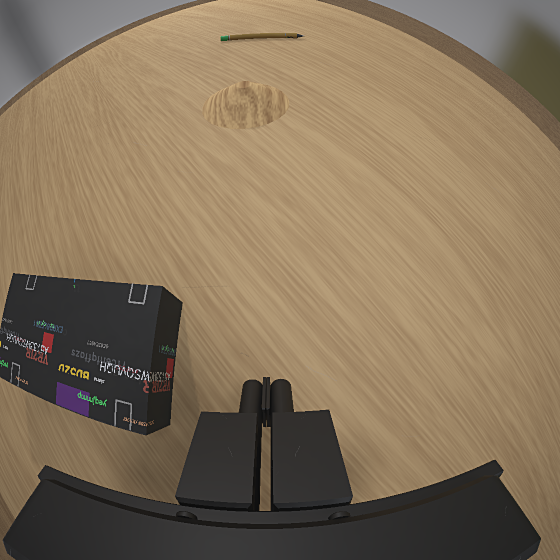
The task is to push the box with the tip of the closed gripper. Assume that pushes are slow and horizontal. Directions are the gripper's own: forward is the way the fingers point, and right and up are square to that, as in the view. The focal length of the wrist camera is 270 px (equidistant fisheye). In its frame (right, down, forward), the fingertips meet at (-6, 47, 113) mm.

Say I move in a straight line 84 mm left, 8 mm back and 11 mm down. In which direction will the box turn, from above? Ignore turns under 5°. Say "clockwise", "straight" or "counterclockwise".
clockwise
